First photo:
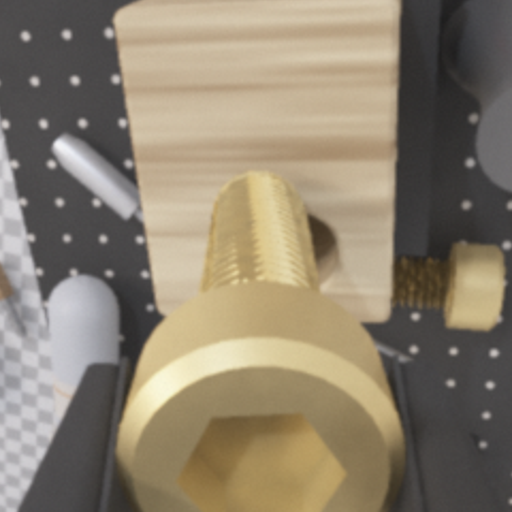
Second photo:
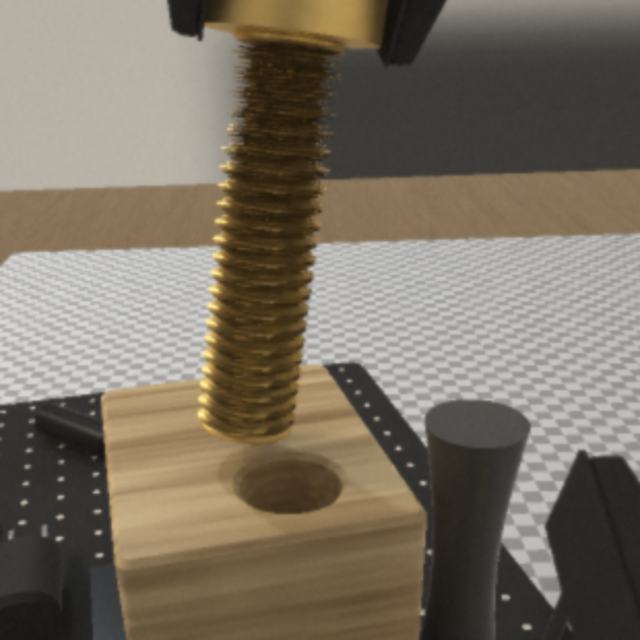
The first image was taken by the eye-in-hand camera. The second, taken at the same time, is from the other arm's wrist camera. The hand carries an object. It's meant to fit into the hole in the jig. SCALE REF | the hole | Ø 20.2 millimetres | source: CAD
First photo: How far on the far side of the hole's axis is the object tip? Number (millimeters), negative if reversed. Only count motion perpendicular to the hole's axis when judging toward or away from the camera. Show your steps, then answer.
The first photo: tip at (258, 215), hole at (294, 254)
The second photo: tip at (245, 426), hole at (290, 481)
Let g be the gap along the axis, d the offset away from the first photo's camera, and s the offset to the right in the first photo
s ≈ -10.3 mm
In the first photo it looks -5.9 mm out along the axis: 0.44 g + 0.89 d + 0.06 s = -5.9
In the second photo it looks 11.4 mm out along the axis: 0.84 g - 0.53 d - 0.08 s = 11.4
Solving: g = 6.7 mm, d = -9.3 mm
=> -9.3
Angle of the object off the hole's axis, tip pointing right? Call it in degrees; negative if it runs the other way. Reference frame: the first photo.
-8
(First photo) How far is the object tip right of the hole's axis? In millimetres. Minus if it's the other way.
-10.3
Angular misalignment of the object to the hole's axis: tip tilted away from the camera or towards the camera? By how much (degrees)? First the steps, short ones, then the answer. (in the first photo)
Tip at (258, 215)
50 mm back along its center line: (259, 317)
If it were straight, that would be at (204, 338)
The difference has a component of 35.2 px towards the camera
At about 5.44 px/mm, that's 35.2 / 5.44 = 6.5 mm
Its rear end leans asin(6.5 / 50) = 7° that way, so its tip points away from the camera
=> 7 degrees away
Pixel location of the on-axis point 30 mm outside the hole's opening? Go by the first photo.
(274, 321)
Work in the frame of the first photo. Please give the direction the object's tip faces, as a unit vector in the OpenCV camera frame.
[0.00, -0.44, 0.90]
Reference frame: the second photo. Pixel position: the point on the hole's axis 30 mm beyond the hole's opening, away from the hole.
(286, 337)
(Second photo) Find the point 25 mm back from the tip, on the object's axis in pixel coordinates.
(258, 306)
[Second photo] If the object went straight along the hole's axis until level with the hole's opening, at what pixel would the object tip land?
(246, 454)
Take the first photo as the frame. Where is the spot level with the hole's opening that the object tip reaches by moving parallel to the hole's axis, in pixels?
(263, 203)
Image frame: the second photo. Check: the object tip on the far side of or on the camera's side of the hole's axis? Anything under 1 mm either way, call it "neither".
Far side
